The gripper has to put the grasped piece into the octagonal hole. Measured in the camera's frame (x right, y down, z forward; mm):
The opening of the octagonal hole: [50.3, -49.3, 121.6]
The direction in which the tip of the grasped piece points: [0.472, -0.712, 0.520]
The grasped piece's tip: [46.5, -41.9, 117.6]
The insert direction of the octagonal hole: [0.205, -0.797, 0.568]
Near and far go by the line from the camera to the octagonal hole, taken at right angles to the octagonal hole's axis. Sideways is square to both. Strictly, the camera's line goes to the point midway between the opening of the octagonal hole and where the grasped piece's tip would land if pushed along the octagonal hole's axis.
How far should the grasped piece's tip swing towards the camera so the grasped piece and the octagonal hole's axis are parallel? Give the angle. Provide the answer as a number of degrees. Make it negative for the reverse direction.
6.3
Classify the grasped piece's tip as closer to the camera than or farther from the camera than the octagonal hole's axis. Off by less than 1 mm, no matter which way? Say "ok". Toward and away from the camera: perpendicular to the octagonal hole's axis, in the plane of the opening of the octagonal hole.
ok
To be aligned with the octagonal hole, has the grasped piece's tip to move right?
Yes
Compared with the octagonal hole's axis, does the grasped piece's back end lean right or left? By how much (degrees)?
Left, 15.1 deg
